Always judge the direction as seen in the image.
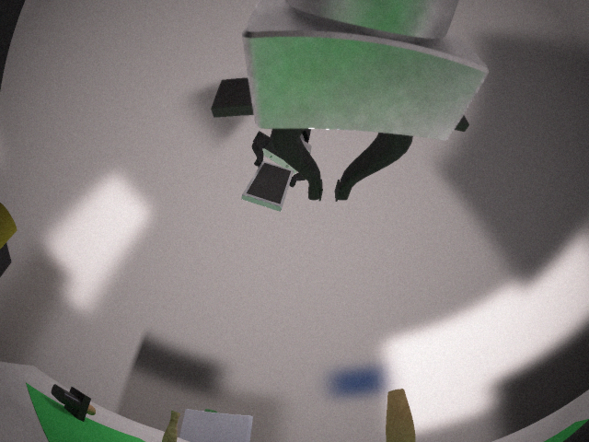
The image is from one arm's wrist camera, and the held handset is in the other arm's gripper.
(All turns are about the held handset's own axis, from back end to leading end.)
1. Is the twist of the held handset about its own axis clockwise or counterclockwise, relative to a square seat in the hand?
Counterclockwise
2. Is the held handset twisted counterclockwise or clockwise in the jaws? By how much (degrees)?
Counterclockwise, 15°
